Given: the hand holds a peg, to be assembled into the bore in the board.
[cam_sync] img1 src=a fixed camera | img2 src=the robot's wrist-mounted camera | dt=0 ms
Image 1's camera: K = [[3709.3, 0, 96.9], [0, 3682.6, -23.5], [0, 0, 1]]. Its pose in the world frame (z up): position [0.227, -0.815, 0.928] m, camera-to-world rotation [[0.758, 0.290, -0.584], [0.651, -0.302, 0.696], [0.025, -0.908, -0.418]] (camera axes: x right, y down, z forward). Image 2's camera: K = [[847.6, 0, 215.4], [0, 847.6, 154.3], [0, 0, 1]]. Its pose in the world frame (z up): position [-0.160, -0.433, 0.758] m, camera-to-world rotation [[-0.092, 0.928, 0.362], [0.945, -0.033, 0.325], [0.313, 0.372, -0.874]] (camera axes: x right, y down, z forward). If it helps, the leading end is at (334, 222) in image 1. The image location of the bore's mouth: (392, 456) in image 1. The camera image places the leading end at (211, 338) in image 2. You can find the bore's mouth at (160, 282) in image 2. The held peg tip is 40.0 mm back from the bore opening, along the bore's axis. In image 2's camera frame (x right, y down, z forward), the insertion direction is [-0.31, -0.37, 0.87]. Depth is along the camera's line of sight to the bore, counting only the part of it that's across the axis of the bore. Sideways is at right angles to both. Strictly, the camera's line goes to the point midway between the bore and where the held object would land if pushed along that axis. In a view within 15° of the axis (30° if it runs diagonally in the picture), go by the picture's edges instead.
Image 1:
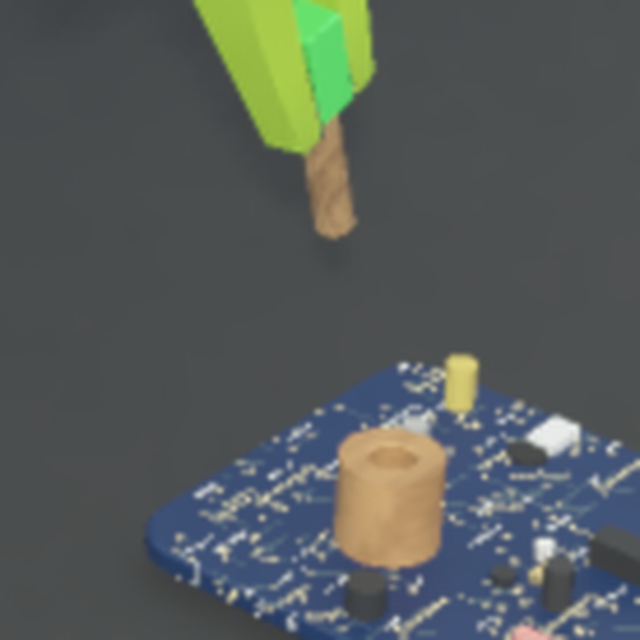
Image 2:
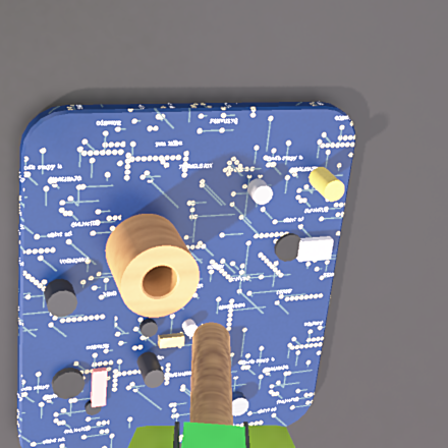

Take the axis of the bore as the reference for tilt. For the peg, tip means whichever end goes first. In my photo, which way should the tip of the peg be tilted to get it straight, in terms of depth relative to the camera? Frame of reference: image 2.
Toward the camera
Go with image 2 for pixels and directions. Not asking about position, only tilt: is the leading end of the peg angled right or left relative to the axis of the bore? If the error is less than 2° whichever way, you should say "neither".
right
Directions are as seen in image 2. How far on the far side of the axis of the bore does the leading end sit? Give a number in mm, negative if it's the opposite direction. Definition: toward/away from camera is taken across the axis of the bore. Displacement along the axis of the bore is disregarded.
-12.3
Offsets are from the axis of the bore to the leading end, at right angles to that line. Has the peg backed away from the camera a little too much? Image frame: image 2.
No
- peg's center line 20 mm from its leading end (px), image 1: (320, 131)
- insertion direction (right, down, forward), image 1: [-0.03, 0.91, 0.42]
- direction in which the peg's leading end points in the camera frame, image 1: [0.15, 0.76, 0.63]
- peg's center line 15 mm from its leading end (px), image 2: (211, 396)
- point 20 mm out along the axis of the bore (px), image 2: (186, 333)
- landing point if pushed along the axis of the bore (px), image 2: (152, 231)
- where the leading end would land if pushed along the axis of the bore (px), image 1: (322, 435)
